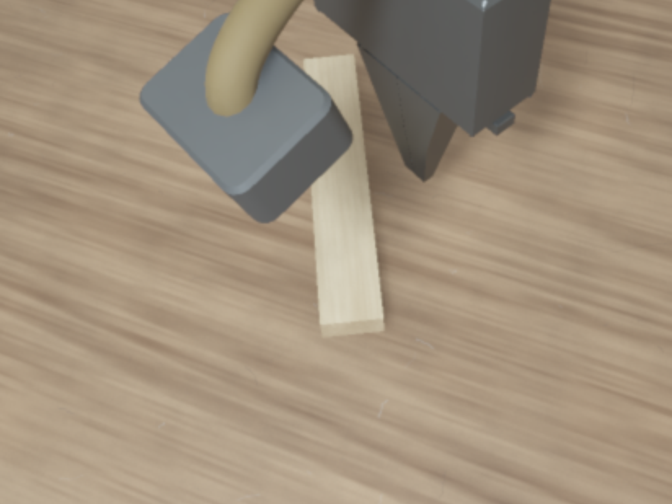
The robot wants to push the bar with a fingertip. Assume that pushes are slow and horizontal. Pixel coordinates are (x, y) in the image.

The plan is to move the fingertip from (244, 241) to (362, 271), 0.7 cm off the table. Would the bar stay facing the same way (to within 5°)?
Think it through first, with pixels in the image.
In the image, it goes mostly right.
The center of mass is at (339, 182).
The push's line passes below the center of mass.
Pushing right, below the center of mass, turns it counterclockwise.
Answer: No
